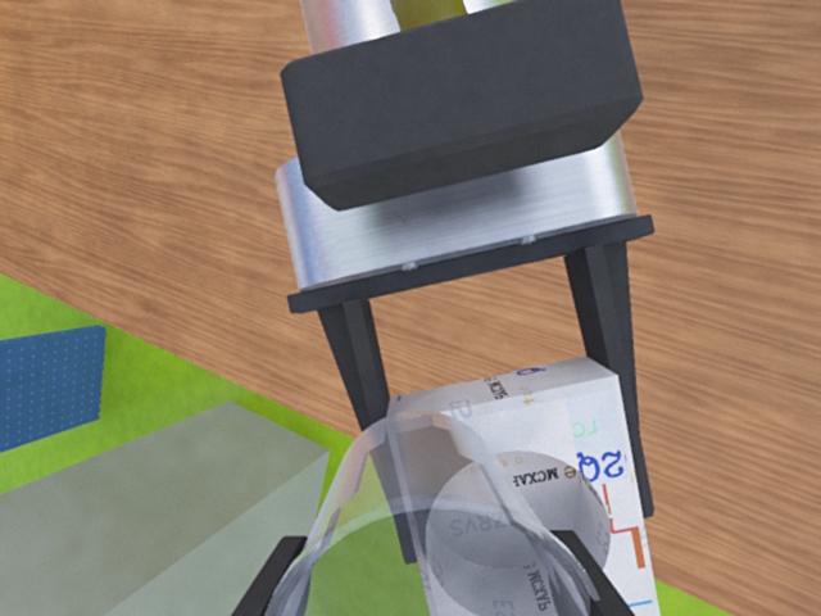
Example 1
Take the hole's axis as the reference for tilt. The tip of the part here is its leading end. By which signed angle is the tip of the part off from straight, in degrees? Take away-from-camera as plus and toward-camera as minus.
+1.6°

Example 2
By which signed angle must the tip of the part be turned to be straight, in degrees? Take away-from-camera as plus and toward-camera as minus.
-1.6°

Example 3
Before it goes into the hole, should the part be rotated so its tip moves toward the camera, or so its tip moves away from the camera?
It should be rotated so its tip moves toward the camera.

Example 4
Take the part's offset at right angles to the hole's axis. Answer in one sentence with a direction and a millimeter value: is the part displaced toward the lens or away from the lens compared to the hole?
It is displaced 20.1 mm toward the lens.

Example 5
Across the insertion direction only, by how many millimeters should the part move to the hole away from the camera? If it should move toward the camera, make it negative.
+20.1 mm

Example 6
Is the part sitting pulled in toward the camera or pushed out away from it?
Pulled in toward the camera, 20.1 mm.

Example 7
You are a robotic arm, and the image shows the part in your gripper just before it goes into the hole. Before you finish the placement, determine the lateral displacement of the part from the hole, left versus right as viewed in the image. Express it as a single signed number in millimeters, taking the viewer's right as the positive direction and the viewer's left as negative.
-25.3 mm

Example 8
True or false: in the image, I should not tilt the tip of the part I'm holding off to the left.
True

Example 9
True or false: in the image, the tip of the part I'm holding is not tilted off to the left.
False

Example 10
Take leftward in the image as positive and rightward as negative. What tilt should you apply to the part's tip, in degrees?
-3.1°
